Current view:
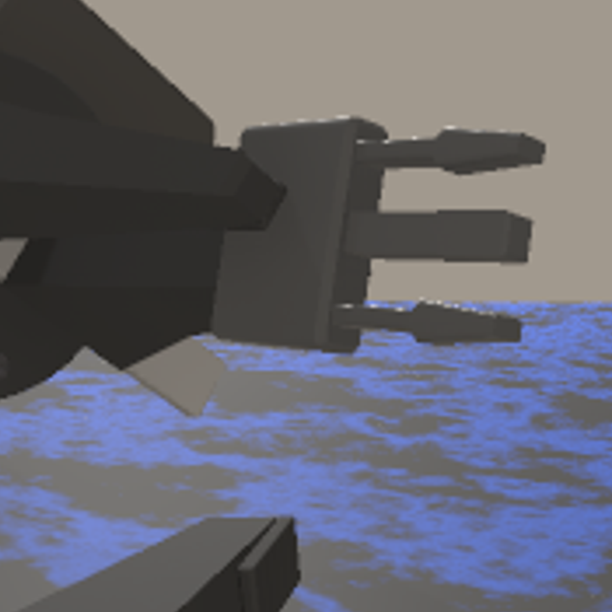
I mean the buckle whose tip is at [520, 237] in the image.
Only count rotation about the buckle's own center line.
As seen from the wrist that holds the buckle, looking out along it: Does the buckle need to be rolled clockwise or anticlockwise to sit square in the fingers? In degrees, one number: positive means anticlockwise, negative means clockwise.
24

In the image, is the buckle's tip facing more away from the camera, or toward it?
toward
